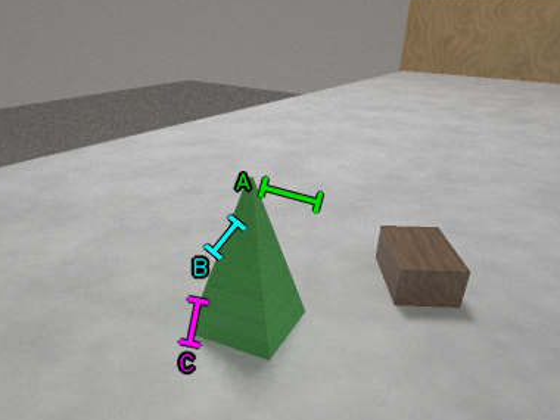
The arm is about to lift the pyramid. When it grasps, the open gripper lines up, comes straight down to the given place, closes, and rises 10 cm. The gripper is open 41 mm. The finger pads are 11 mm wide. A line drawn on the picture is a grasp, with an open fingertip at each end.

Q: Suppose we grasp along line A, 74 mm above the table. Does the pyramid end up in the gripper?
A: No
